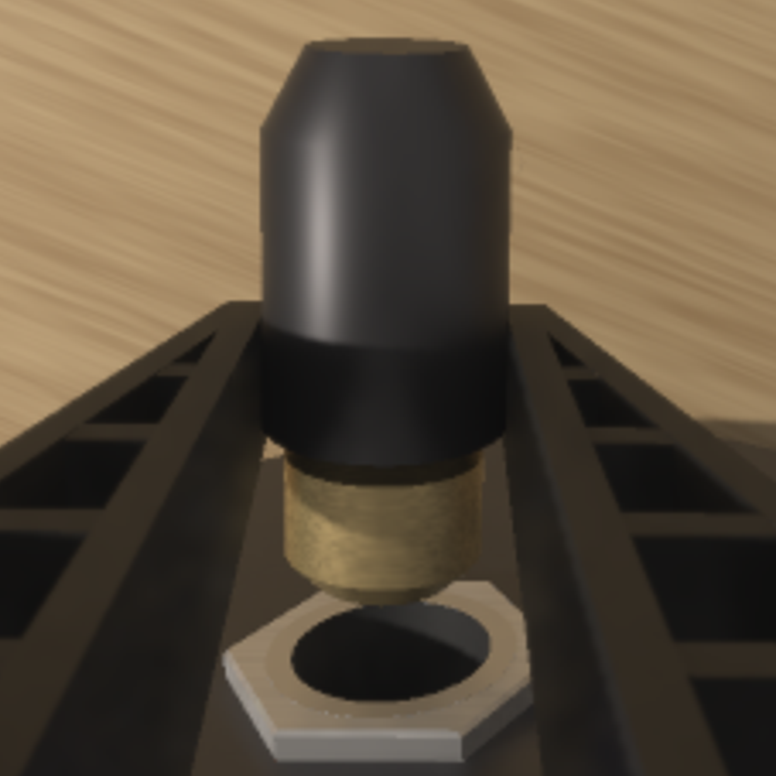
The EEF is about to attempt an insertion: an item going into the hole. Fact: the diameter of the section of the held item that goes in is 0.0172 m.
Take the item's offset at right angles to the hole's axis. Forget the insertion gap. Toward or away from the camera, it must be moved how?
Away from the camera

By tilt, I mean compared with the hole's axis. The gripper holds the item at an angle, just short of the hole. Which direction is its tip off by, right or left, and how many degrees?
Left, 4.7 degrees

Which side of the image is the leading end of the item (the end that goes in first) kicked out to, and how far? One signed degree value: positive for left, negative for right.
4.7°

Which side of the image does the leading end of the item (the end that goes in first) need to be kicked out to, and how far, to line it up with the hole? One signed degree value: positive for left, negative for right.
-4.7°

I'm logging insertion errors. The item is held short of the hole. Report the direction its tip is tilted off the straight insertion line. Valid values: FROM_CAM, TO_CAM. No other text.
TO_CAM

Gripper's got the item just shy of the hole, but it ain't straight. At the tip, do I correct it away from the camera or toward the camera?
Away

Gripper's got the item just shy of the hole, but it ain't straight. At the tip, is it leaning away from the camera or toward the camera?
Toward
